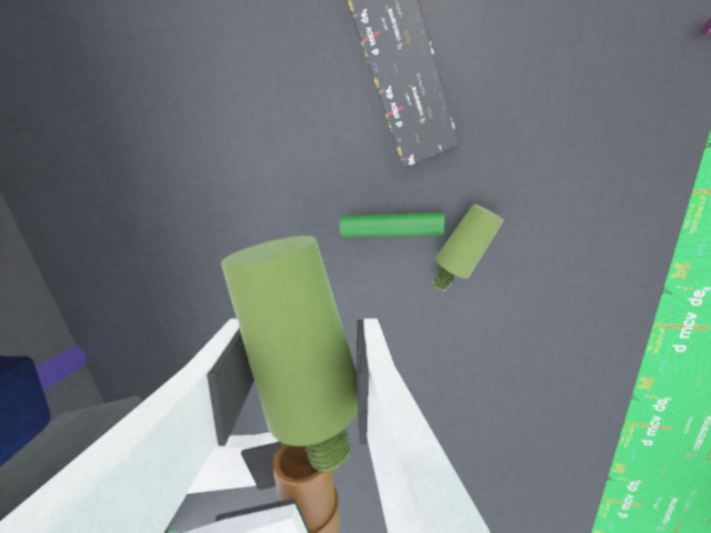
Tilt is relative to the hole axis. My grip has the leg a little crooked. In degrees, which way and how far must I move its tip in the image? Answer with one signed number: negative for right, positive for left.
9°

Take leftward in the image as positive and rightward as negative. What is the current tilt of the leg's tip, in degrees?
-9°

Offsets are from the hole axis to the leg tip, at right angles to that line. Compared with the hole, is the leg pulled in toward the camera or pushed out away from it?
Pulled in

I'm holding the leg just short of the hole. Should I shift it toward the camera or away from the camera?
I should shift it away from the camera.

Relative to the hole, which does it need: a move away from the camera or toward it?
away

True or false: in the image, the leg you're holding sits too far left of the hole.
False
